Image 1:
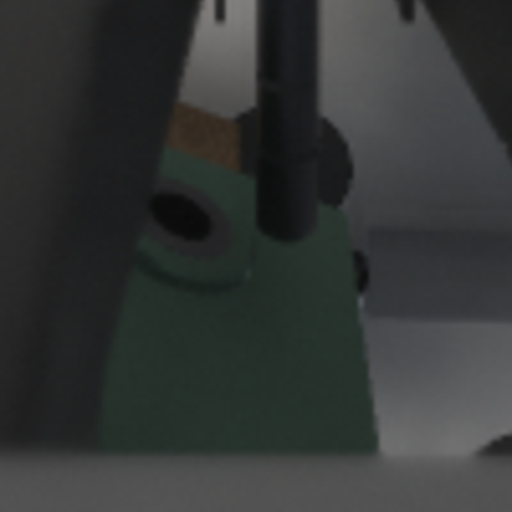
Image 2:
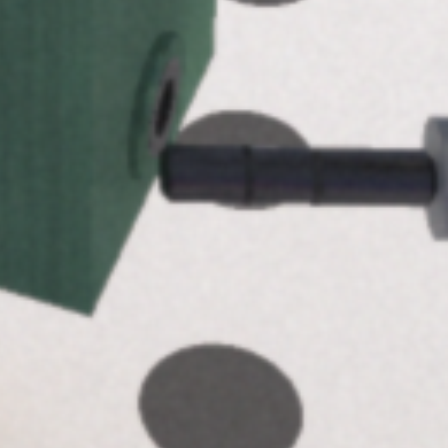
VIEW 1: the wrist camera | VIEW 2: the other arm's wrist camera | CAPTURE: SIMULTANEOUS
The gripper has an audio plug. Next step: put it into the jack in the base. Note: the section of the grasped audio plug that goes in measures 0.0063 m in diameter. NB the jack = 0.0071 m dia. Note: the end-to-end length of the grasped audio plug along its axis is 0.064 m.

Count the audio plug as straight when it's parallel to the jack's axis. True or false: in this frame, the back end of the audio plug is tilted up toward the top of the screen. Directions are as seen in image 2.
True
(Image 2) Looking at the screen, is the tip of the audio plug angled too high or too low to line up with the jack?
Too low
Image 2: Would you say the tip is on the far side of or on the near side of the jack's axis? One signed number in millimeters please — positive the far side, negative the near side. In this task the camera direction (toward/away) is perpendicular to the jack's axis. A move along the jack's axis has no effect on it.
-8
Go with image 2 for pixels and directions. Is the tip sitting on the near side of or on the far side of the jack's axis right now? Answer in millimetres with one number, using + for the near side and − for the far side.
8
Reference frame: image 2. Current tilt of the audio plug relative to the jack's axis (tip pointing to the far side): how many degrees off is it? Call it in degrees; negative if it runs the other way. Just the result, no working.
-17
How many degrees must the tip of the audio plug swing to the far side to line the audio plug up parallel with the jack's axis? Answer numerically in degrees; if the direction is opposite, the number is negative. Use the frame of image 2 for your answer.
17
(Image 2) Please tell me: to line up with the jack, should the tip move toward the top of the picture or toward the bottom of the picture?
Up
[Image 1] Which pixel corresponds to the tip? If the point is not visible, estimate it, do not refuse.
(286, 229)
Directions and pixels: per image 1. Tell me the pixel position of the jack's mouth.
(180, 216)
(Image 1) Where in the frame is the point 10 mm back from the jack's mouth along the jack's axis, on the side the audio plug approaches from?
(216, 132)
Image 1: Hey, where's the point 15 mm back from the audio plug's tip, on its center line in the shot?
(287, 91)
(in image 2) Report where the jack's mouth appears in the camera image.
(164, 107)
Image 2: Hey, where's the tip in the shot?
(159, 173)
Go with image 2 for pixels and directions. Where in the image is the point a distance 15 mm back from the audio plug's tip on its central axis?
(296, 175)
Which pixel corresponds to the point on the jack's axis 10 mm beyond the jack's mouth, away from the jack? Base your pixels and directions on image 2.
(249, 129)
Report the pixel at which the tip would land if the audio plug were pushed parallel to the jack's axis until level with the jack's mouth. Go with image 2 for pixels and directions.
(135, 166)
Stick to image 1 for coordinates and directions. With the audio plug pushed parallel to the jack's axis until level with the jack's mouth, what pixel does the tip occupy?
(276, 252)
